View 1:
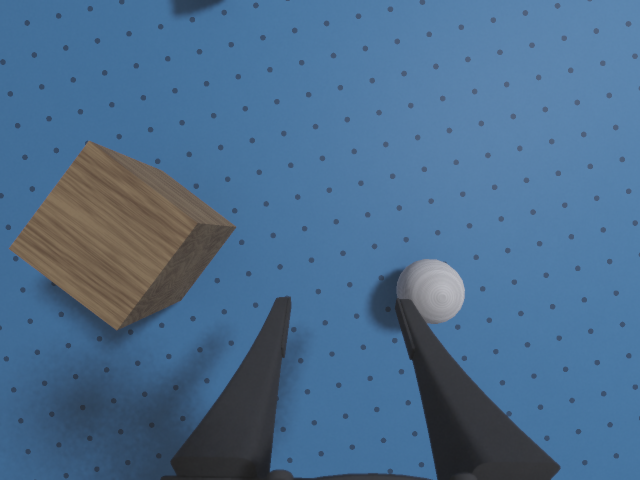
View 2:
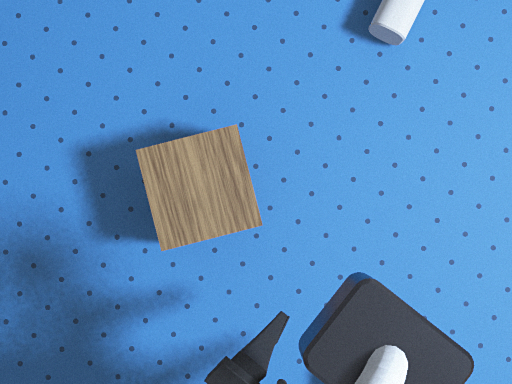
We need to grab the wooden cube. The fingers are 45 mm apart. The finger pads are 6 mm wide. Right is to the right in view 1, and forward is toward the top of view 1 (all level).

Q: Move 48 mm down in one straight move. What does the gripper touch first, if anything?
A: Nothing

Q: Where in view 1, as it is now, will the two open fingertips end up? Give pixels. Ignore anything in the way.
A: [299, 283] and [374, 284]

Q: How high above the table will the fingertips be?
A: 28 mm
